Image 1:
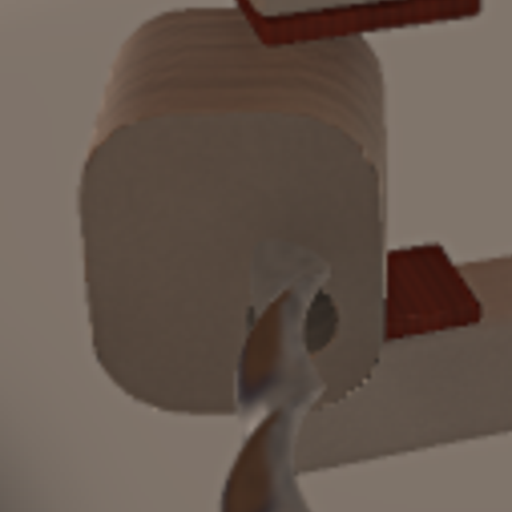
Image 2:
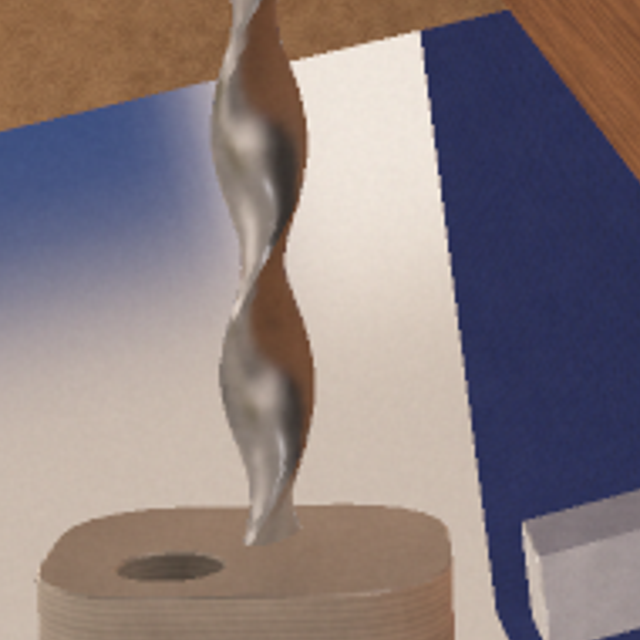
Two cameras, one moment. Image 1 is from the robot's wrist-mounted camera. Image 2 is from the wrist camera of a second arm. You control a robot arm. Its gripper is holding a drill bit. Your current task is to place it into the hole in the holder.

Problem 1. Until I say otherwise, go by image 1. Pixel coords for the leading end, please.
(292,259)
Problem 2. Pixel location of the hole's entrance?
(293,320)
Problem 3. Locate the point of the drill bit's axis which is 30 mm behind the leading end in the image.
(270,484)
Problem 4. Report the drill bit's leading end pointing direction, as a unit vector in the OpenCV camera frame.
[-0.02, -0.44, 0.90]
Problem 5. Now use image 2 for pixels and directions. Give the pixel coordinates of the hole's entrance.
(170,565)
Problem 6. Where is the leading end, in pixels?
(272,534)
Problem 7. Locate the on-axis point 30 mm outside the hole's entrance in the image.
(151,125)
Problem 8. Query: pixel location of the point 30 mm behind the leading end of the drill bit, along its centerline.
(257,90)
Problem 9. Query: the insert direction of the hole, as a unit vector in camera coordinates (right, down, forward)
[0.03, 0.99, 0.16]
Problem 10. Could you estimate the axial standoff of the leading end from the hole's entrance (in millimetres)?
2 mm
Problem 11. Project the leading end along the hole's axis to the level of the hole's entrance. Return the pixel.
(273,564)
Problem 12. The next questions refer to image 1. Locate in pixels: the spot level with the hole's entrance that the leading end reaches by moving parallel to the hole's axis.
(293,245)
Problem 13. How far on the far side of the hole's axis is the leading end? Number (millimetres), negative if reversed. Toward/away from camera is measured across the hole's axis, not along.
-7
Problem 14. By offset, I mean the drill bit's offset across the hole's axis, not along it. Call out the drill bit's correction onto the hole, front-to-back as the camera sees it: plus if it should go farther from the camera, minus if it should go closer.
+7 mm
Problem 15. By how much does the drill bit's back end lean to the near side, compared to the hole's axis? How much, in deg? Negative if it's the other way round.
0.0
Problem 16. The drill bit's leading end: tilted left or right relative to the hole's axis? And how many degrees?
0.0°
